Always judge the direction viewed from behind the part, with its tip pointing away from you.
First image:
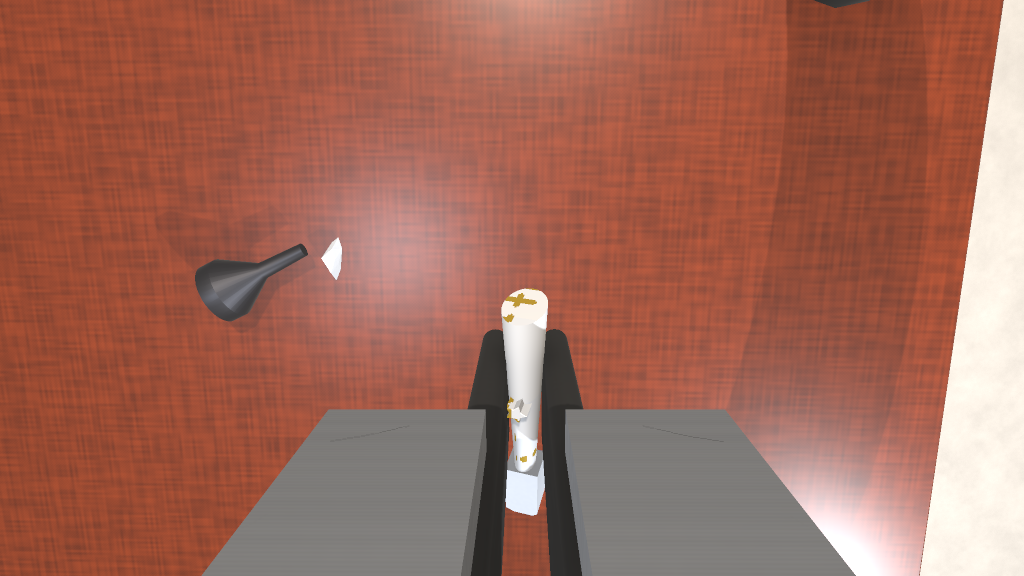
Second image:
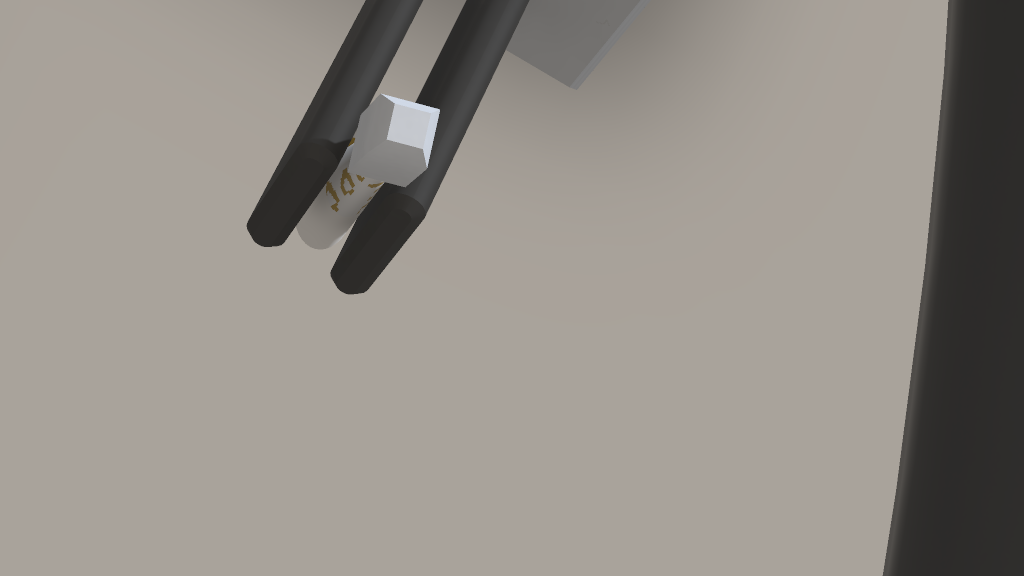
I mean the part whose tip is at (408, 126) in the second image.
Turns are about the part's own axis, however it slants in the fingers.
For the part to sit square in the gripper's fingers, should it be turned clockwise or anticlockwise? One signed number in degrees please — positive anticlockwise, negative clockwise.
16
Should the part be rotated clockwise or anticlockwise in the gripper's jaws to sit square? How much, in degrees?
16° anticlockwise
